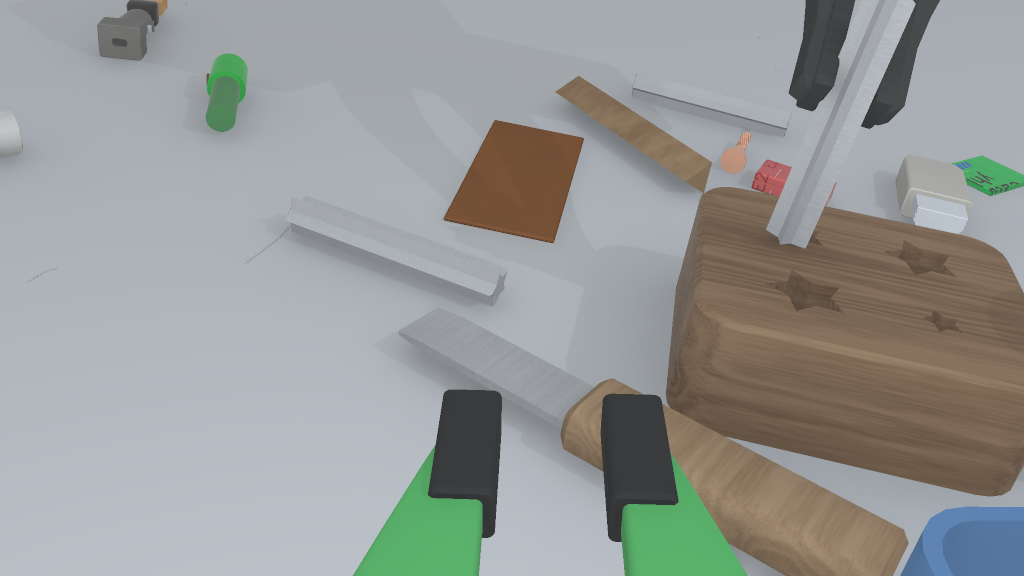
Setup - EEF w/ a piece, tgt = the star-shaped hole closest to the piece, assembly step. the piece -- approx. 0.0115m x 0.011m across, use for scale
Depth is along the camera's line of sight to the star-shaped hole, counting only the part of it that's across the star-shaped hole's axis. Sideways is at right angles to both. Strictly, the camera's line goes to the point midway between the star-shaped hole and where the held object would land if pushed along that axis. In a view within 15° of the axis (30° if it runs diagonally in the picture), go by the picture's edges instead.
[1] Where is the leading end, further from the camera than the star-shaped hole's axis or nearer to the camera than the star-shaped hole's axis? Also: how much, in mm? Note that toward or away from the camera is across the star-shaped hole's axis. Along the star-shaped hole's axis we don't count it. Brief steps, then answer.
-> Leading end at (787, 238), star-shaped hole at (799, 233)
Gap along the axis ≈ 0.8 mm
Pushed straight in, it lands at (786, 240)
Its miss has a component of 10.4 px nearer to the camera
Scale that way ≈ 1.59 px/mm
Offset = 10.4 / 1.59 = 6.5 mm
Answer: 6.5 mm nearer

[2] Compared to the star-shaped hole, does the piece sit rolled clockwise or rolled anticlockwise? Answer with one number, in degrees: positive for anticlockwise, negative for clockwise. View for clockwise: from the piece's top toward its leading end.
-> -5

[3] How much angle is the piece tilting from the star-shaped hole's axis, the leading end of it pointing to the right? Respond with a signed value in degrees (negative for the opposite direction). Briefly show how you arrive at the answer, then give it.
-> Leading end at (787, 238)
50 mm back along its center line: (863, 63)
If it were straight, that would be at (847, 58)
The difference has a component of 17.1 px to the right
At about 4.32 px/mm, that's 17.1 / 4.32 = 4.0 mm
Its top leans asin(4.0 / 50) = 5° that way, so its leading end points to the left
Answer: -5
